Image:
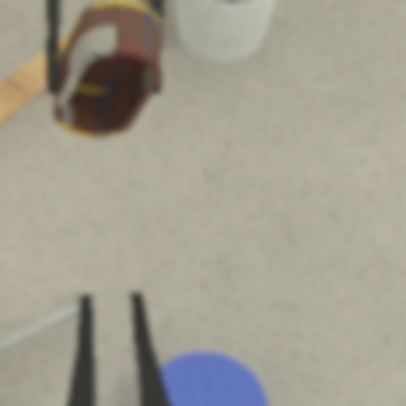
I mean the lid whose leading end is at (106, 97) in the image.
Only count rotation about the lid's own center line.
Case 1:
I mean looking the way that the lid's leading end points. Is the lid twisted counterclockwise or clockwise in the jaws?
counterclockwise
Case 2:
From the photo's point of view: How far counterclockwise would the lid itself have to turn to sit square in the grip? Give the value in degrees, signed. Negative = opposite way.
19
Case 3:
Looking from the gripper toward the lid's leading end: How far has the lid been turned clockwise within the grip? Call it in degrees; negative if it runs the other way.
-19
